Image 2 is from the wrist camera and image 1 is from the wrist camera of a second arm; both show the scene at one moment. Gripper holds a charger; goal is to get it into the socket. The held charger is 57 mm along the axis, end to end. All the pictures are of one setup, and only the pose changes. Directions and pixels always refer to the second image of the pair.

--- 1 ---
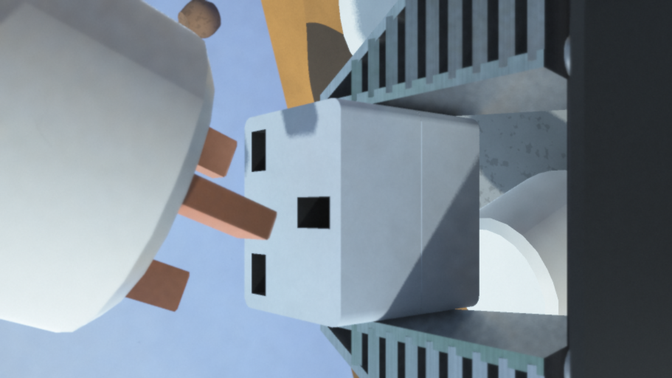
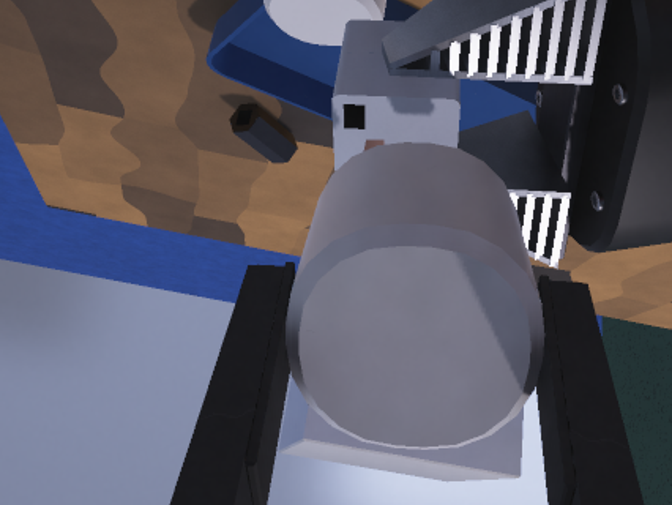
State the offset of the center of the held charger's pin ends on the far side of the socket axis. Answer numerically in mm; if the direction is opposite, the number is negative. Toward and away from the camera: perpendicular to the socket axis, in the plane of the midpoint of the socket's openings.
2
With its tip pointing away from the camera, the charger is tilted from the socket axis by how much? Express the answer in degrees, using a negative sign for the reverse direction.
21.5
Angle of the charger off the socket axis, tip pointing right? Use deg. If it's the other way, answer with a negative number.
-0.1
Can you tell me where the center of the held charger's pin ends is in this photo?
(415,199)
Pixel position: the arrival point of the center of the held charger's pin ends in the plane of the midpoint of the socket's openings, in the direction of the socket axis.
(417,161)

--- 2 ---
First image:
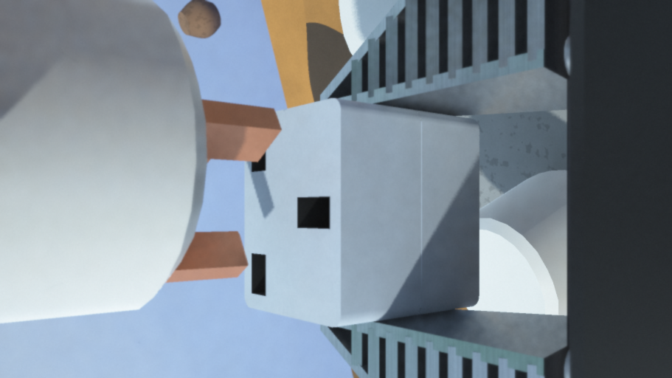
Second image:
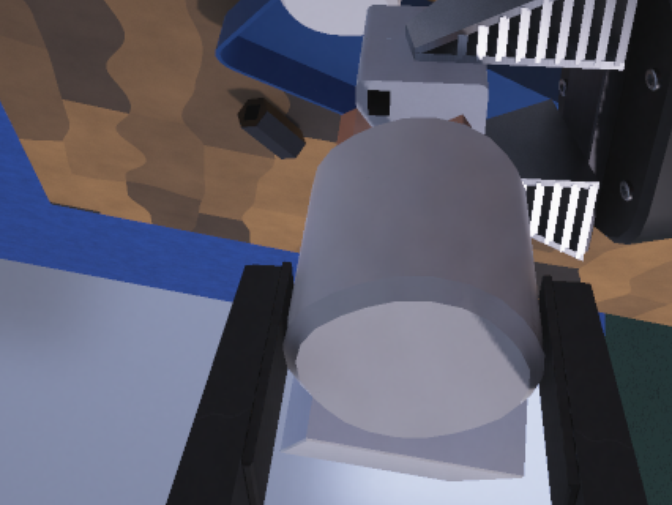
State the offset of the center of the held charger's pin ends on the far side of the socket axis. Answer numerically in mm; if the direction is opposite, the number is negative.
-8
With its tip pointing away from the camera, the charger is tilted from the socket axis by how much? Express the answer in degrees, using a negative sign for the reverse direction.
0.0
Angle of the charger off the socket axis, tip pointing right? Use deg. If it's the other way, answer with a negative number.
0.0
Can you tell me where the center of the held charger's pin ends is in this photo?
(420,138)
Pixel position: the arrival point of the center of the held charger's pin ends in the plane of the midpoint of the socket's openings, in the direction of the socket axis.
(421,116)
